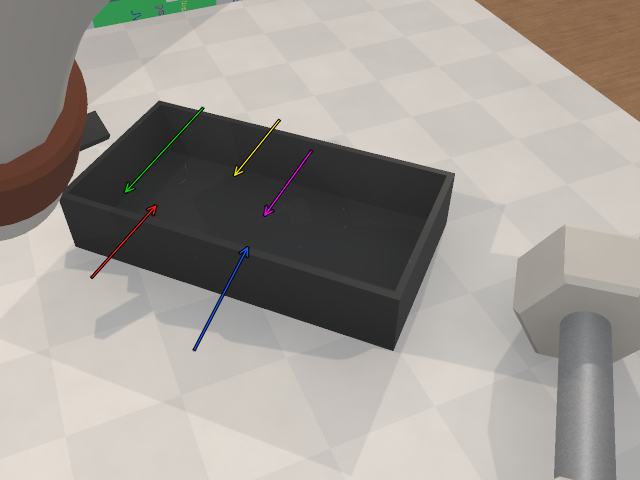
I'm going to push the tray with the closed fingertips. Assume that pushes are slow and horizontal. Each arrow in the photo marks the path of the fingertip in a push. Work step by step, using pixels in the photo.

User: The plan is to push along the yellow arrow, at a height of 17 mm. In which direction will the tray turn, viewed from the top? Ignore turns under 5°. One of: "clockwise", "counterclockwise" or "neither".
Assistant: Center of mass: (262, 219)
Path: (279, 120) to (234, 175)
Looking along the push, its line passes 34 mm right of the center of mass.
Pushing on the right turns it counterclockwise.
Answer: counterclockwise
